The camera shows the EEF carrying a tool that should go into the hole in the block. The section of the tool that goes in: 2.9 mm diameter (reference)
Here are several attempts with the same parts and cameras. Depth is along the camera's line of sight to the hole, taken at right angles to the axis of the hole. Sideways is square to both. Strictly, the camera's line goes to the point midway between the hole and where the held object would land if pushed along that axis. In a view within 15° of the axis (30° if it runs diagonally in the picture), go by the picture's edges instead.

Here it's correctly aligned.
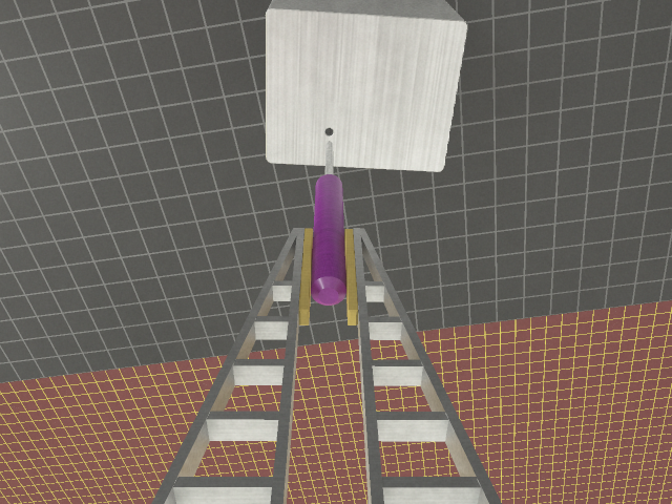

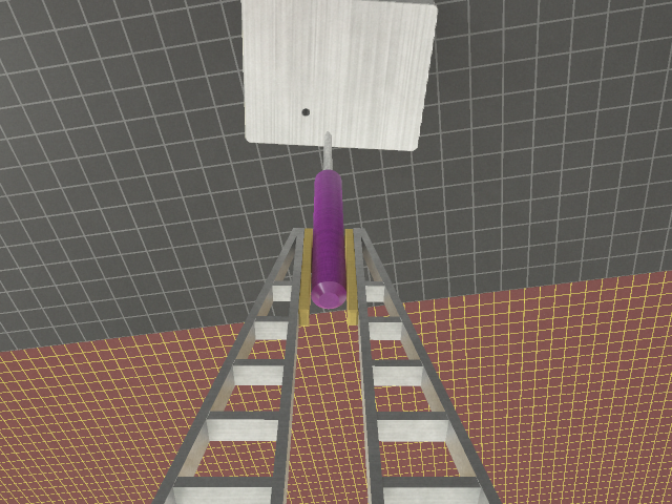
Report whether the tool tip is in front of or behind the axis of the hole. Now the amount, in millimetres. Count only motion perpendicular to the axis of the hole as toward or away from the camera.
in front, 1.7 mm

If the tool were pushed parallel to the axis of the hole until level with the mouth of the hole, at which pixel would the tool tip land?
(328, 110)

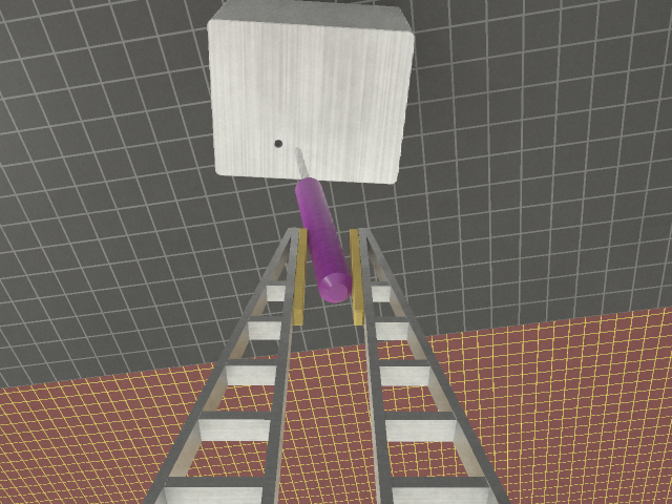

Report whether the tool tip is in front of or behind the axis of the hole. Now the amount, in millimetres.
in front, 1.6 mm

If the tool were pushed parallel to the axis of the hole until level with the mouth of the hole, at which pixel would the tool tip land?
(296, 143)

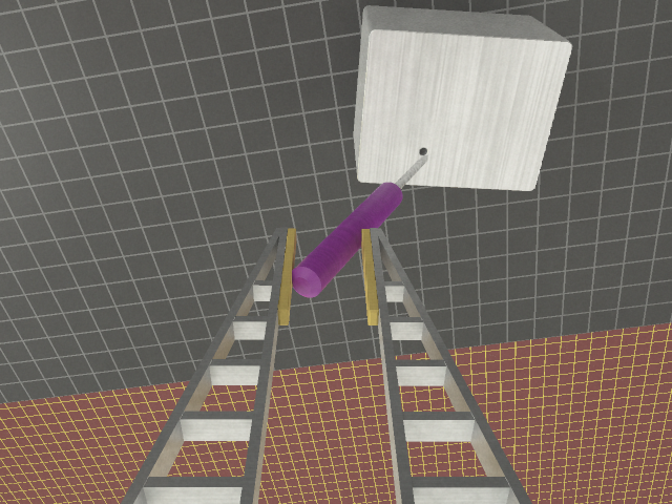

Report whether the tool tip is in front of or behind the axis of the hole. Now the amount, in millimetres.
in front, 2.8 mm

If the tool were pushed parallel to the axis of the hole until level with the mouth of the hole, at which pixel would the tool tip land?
(423, 144)

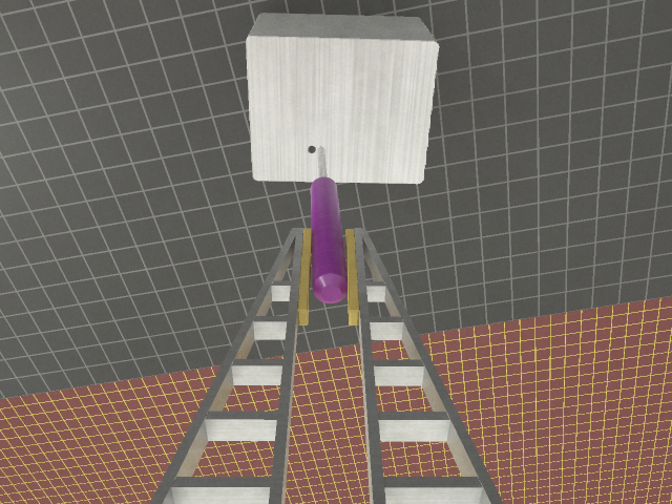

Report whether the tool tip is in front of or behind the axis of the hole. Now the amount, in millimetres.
in front, 8.3 mm

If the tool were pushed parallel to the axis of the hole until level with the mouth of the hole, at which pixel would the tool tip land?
(321, 131)

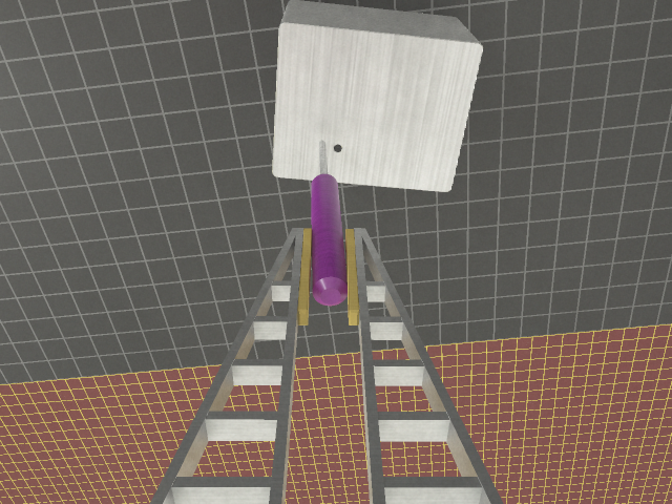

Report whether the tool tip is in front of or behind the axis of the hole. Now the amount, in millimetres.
in front, 4.8 mm

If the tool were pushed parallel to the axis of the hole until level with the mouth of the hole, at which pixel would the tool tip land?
(322, 137)

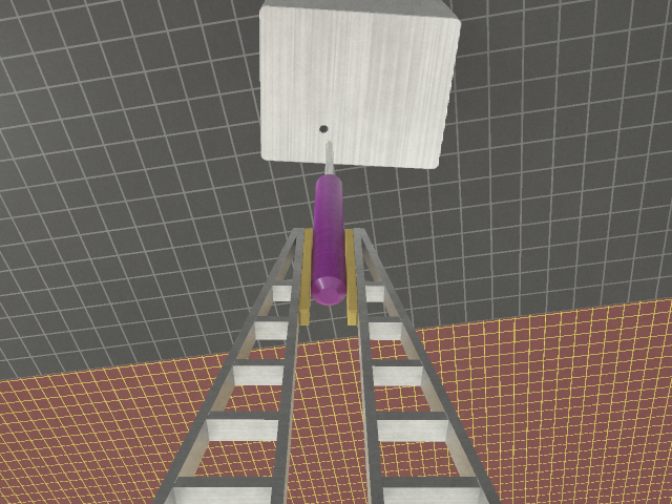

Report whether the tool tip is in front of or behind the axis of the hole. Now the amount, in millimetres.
behind, 0.6 mm

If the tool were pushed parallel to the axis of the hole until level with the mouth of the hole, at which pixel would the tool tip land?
(329, 131)

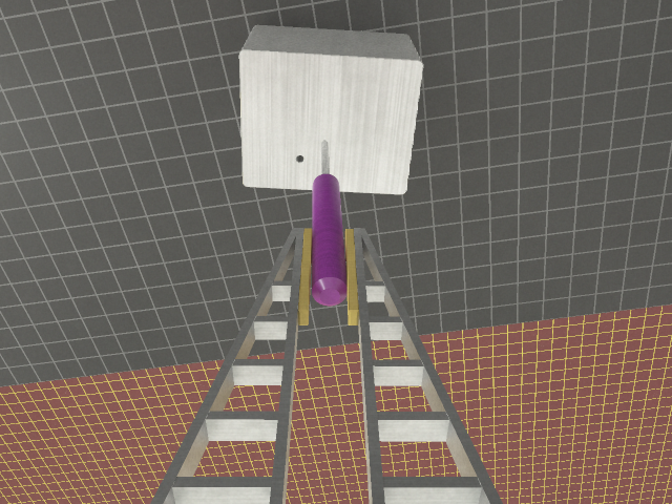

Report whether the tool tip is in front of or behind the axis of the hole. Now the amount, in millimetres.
in front, 19.6 mm

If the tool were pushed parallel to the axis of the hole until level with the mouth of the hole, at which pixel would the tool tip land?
(324, 119)
